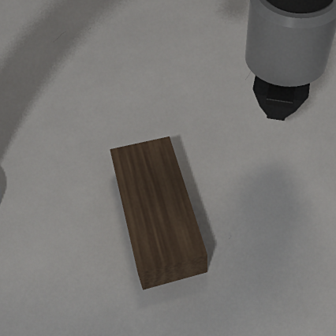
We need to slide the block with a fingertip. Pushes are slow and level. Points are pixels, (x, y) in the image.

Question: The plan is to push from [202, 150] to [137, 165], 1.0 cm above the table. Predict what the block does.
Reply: It slides, and turns counterclockwise by about 35° (seen from above).
